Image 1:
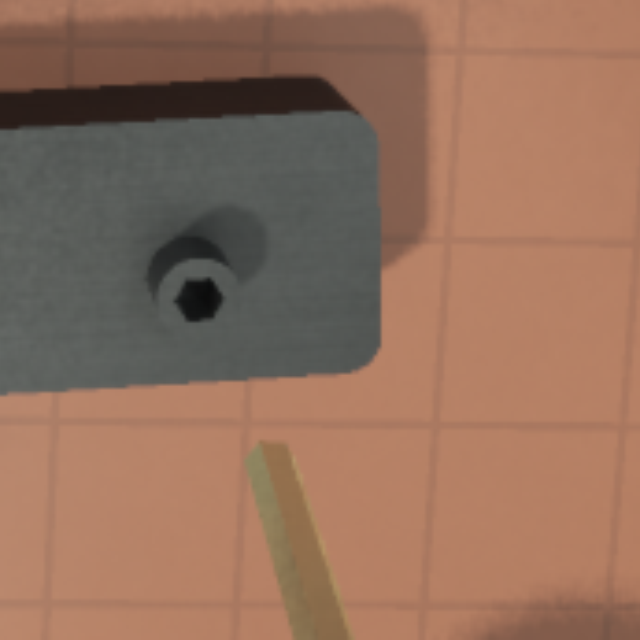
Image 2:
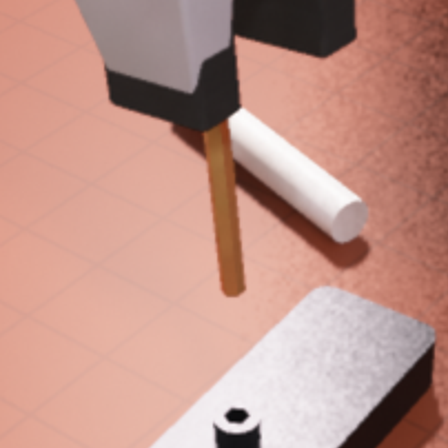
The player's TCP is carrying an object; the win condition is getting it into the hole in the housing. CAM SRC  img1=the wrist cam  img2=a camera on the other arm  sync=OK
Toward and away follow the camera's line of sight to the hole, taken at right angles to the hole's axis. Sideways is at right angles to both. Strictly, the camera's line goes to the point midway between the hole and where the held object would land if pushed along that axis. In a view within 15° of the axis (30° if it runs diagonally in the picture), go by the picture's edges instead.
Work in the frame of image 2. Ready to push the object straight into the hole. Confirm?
Not yet. Tilt the object's rear end 3.4° right and 6.4° towards the camera, pivoting on its leading end. Twist it 4.5° counterclockwise, as seen from its rear end. Then guide it straight in.
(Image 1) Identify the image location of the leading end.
(269, 459)
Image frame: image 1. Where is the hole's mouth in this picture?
(199, 299)
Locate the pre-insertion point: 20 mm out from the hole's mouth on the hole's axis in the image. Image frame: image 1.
(267, 449)
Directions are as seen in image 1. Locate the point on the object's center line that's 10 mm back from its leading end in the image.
(308, 585)
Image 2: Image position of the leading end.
(233, 291)
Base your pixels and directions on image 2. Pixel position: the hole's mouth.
(236, 415)
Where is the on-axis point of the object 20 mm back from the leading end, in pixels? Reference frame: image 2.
(218, 145)
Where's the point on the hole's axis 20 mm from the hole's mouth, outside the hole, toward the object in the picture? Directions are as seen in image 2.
(232, 299)
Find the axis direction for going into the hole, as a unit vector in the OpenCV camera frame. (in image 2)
[0.00, 0.66, 0.75]
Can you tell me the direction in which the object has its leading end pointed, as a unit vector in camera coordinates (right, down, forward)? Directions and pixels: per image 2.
[0.06, 0.74, 0.67]
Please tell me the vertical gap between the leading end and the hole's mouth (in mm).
21.3 mm
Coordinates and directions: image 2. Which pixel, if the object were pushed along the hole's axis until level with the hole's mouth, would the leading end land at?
(238, 415)
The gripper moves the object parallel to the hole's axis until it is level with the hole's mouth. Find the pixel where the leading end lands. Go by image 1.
(197, 298)
